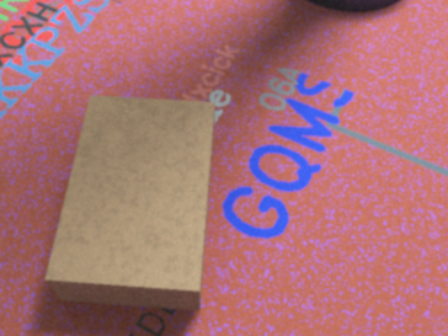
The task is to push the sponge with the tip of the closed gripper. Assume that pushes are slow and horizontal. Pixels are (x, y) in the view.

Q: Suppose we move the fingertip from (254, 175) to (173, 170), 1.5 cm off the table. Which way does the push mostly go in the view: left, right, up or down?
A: left

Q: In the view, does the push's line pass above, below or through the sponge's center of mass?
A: Above it

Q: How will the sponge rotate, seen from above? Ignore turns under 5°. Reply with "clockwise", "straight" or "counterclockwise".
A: counterclockwise
